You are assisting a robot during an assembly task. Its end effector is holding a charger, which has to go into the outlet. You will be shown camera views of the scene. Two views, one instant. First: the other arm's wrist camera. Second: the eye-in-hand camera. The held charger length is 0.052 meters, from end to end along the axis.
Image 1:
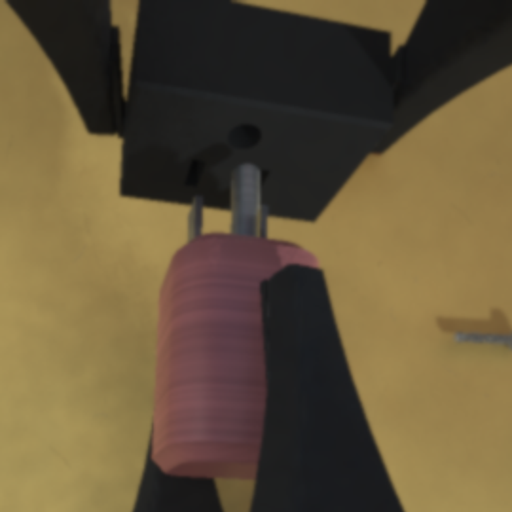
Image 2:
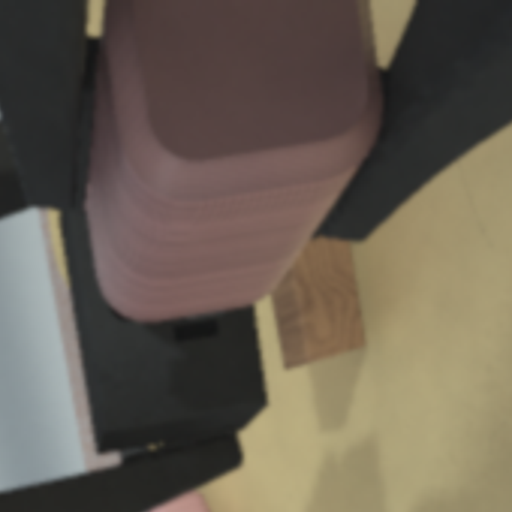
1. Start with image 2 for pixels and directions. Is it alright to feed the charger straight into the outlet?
Yes. It's lined up and straight, so guide it straight in.
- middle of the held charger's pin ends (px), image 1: (235, 192)
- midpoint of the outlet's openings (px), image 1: (234, 160)
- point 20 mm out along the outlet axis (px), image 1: (232, 259)
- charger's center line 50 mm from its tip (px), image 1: (229, 458)
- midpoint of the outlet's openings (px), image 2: (160, 297)
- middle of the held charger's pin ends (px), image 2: (166, 277)
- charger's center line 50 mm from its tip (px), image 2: (244, 60)
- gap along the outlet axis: 6.5 mm
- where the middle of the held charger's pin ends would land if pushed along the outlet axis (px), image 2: (160, 294)
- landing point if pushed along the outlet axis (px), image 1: (236, 160)
